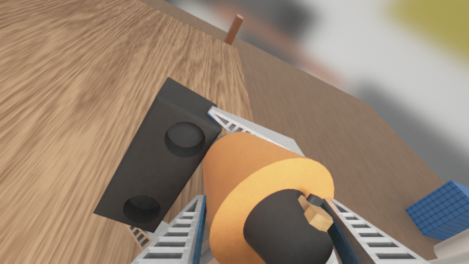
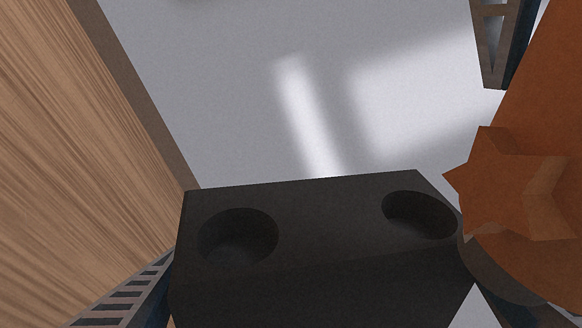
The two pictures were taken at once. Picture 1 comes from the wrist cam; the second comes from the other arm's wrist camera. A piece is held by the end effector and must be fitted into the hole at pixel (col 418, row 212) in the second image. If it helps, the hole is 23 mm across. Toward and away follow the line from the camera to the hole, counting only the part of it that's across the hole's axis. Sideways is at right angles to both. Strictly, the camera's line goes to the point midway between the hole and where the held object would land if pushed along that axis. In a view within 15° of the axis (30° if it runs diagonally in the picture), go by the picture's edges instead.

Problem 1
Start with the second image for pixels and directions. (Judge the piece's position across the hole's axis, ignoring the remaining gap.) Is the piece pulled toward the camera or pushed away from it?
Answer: pulled
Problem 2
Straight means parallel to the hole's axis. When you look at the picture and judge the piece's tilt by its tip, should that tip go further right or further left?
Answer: The tip should go further right.
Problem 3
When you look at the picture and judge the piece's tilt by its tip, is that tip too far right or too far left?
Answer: The tip is too far left.
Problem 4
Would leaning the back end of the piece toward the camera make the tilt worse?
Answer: Yes
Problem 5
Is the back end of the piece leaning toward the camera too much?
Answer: Yes
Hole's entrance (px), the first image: [185, 140]
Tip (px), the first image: [226, 150]
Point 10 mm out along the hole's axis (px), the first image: [184, 148]
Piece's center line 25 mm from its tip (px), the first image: [244, 174]
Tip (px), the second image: [499, 261]
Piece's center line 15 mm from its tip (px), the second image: [546, 227]
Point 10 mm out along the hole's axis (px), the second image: [427, 187]
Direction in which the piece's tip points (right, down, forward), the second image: [-0.18, 0.71, 0.68]
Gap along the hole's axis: 3 mm
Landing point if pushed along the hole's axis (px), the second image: [494, 269]
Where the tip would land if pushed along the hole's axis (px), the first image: [226, 147]
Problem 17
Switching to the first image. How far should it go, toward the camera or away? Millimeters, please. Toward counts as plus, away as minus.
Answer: +7 mm
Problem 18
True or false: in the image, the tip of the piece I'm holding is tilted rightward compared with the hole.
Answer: False
